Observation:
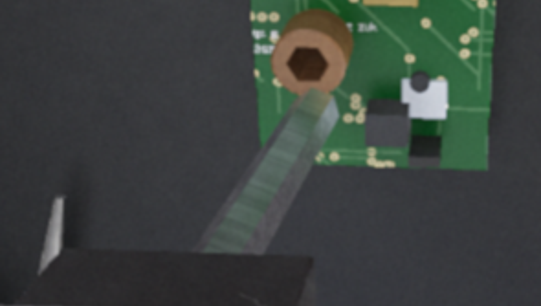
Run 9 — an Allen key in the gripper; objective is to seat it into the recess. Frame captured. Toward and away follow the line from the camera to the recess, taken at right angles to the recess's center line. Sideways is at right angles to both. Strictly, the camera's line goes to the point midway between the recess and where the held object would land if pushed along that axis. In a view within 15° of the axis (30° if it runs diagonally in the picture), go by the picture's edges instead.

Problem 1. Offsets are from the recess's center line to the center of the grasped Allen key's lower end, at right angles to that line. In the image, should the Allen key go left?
Yes

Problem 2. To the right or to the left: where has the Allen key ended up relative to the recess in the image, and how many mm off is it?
To the right, 4 mm

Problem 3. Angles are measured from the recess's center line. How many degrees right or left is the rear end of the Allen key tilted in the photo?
6° left.

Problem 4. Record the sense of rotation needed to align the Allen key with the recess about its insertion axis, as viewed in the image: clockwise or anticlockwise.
anticlockwise

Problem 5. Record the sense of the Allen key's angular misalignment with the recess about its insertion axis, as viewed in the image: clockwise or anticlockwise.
clockwise

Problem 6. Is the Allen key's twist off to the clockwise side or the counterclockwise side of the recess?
clockwise
